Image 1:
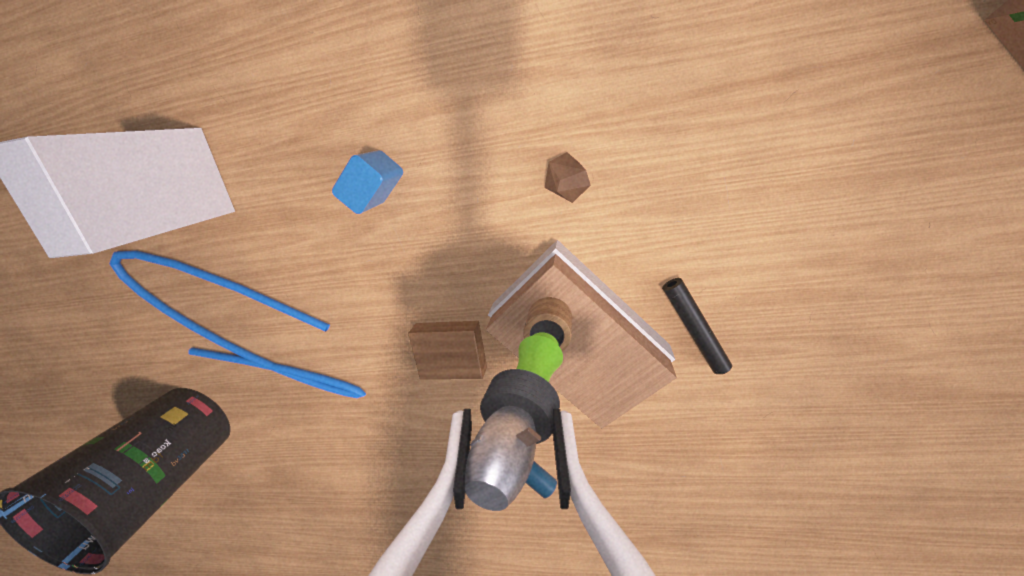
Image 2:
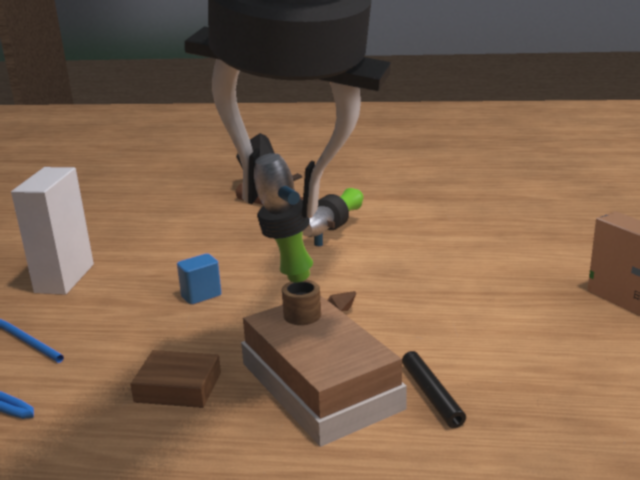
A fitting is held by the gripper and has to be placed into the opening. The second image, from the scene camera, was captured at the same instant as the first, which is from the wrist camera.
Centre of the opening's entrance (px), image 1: (546, 335)
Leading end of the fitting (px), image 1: (544, 344)
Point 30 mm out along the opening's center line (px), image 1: (539, 380)
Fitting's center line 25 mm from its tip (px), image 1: (527, 388)
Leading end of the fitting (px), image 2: (299, 276)
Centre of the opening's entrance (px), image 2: (300, 288)
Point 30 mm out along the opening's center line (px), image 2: (297, 234)
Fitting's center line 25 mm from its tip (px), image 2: (287, 233)
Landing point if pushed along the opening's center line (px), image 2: (299, 287)
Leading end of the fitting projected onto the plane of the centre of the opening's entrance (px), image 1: (545, 335)

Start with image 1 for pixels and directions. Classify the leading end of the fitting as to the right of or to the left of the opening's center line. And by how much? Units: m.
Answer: 0.000 m

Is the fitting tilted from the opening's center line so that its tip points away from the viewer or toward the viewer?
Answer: Toward

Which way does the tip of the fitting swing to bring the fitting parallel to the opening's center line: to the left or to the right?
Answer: Left

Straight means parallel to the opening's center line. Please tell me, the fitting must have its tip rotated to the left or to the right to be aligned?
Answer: To the left.

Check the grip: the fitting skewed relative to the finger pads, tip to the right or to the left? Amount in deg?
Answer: 17° right
